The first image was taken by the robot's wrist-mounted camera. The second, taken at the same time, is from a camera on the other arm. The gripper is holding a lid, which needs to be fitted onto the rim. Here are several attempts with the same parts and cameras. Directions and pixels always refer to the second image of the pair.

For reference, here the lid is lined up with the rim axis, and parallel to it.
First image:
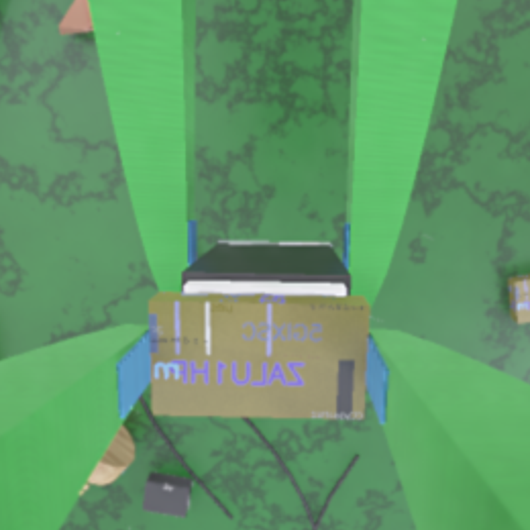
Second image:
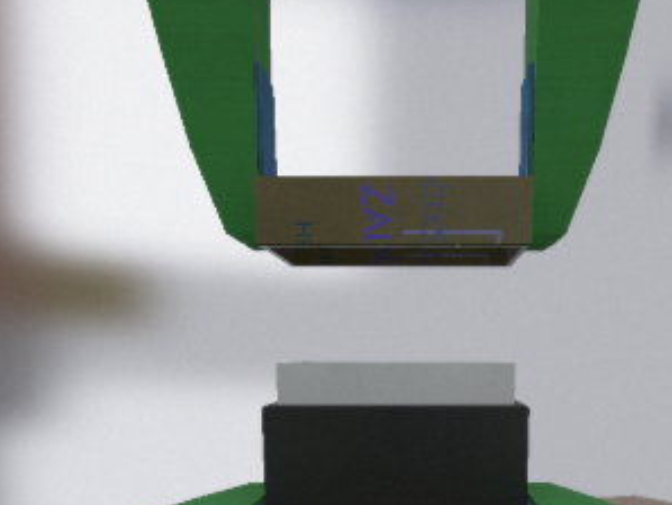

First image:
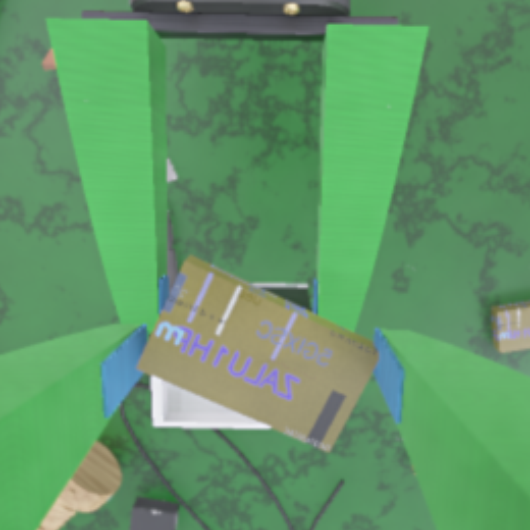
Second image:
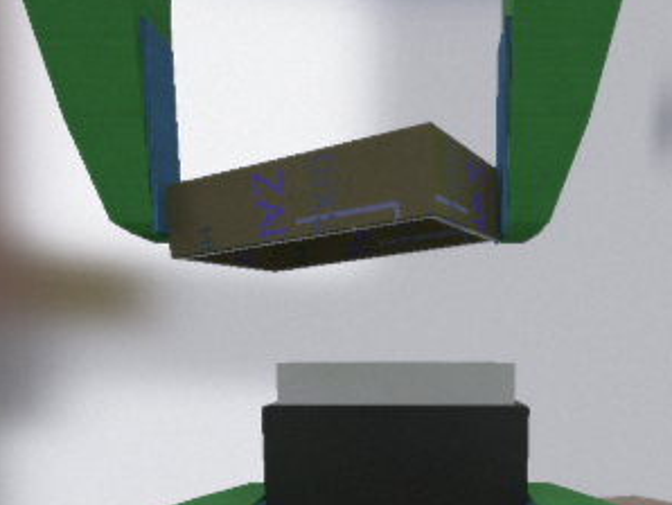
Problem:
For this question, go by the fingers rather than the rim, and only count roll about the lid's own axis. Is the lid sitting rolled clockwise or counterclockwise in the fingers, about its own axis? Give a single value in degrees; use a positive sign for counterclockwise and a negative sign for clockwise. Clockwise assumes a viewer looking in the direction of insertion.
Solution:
-25.1

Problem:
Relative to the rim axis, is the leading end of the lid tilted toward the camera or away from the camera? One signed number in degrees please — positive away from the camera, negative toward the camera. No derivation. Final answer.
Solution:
0.2

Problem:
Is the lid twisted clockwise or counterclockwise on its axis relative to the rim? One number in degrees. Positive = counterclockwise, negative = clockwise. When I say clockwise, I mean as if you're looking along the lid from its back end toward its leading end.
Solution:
-25.1

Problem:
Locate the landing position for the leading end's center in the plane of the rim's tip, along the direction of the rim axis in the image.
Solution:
(340, 363)

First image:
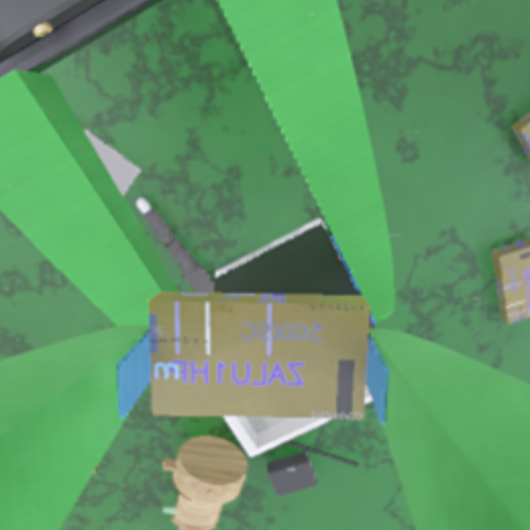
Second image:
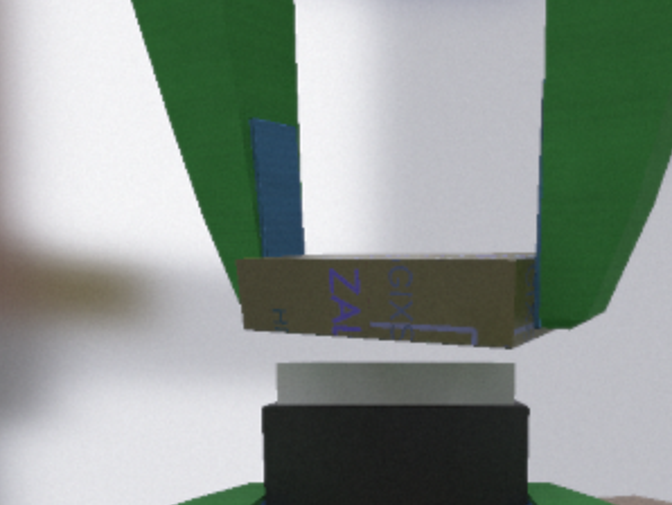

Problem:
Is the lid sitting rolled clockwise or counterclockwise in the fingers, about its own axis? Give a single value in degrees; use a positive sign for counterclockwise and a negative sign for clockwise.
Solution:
0.0

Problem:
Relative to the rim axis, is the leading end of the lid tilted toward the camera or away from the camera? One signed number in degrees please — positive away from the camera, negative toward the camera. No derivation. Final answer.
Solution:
10.5

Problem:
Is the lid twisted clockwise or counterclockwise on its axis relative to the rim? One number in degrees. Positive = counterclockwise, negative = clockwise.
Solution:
-28.4

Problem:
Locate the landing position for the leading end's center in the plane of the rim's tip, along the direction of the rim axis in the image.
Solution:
(407, 363)

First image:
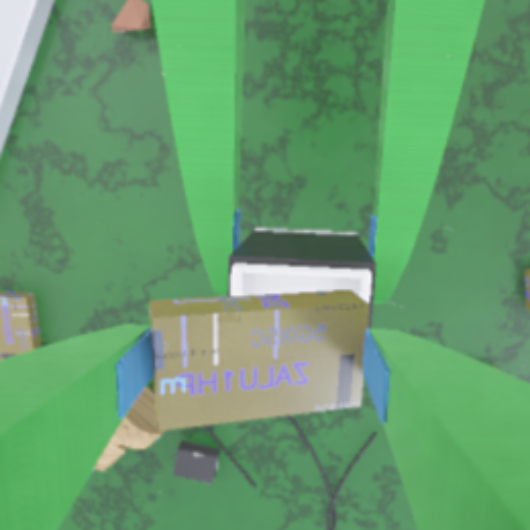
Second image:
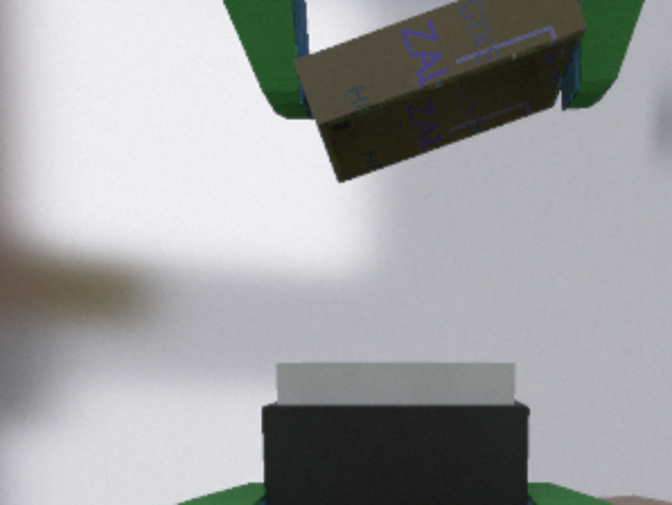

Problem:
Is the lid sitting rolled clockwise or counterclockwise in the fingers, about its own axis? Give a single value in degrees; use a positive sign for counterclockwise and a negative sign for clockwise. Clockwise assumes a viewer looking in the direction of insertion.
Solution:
-0.7

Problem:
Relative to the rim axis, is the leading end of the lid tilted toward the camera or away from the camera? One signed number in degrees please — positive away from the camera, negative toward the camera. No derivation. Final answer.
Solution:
-5.5

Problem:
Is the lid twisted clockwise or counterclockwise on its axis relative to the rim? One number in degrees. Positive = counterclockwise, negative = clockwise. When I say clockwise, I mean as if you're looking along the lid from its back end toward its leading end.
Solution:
1.3

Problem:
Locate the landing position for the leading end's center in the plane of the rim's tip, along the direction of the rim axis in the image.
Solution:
(447, 362)

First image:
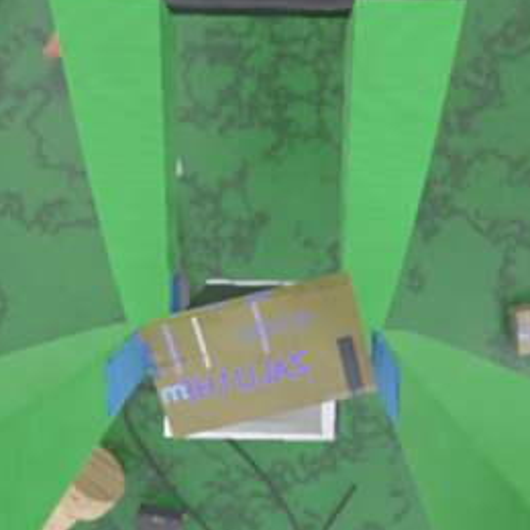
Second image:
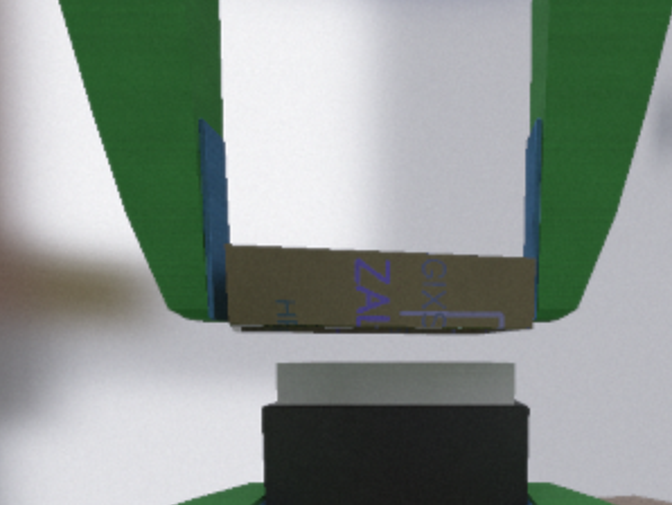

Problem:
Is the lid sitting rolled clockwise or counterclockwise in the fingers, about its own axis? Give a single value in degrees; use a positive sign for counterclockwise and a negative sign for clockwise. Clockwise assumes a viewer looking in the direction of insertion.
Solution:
15.6

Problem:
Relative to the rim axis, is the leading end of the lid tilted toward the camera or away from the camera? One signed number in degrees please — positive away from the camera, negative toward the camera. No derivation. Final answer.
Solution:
0.0

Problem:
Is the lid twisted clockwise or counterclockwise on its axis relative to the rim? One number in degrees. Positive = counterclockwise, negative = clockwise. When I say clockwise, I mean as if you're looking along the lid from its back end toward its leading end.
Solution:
15.6

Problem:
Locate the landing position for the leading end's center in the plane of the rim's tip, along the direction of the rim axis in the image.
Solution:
(375, 363)

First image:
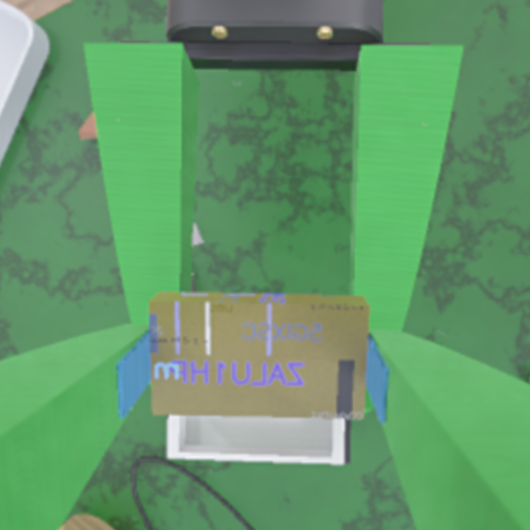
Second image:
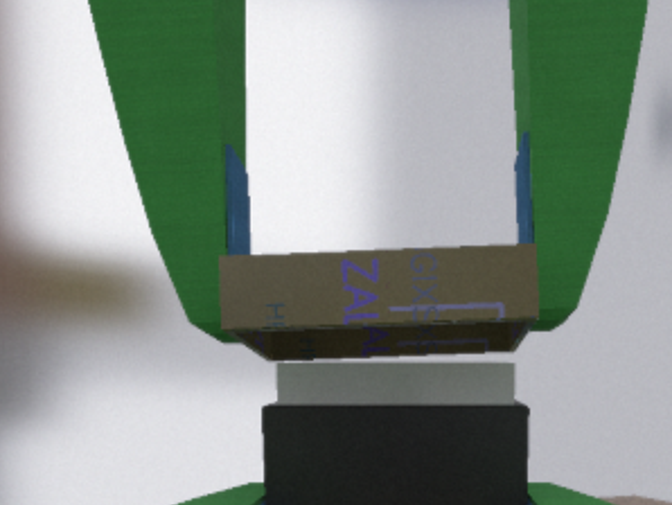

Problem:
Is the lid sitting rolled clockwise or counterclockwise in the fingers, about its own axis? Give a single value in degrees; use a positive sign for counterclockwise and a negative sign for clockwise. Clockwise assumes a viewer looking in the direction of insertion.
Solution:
0.0

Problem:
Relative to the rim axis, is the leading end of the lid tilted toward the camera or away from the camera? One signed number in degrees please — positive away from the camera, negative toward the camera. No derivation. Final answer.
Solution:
-10.8

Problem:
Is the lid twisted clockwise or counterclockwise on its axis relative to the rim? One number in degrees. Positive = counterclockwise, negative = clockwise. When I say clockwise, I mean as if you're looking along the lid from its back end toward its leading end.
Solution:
0.0

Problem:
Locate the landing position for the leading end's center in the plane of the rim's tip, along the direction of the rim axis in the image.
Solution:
(386, 363)
